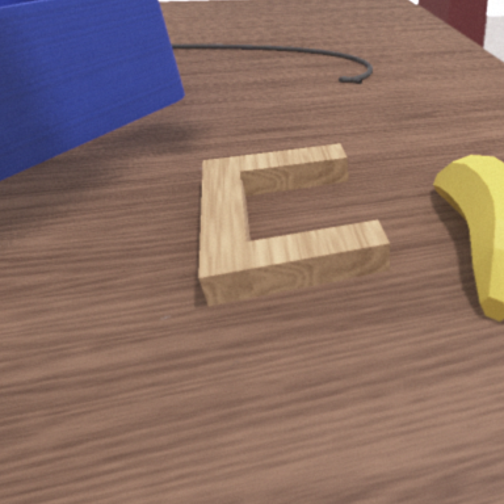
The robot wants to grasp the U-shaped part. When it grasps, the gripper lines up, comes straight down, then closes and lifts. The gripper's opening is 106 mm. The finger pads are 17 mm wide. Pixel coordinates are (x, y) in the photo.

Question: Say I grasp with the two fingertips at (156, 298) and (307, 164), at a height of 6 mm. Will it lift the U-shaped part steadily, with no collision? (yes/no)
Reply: no
